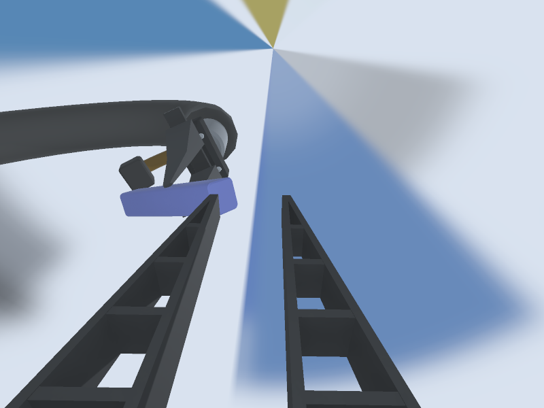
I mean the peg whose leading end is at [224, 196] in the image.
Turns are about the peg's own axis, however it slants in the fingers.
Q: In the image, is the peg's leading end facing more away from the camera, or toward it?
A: Toward
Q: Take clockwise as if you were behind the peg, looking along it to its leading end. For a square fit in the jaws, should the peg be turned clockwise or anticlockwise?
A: Clockwise
